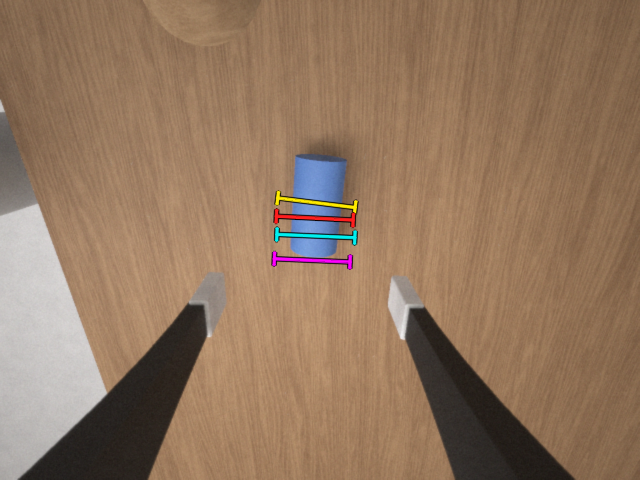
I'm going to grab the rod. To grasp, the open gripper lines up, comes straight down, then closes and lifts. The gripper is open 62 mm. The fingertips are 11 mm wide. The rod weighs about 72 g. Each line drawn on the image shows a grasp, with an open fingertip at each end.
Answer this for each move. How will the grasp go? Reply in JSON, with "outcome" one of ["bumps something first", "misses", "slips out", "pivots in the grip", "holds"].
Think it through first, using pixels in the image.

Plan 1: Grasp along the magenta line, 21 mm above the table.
Open fingertips: (274, 258) and (350, 261)
Way in: clear.
Between the pads: nothing. They close 4 mm to the side of it.
Answer: {"outcome": "misses"}
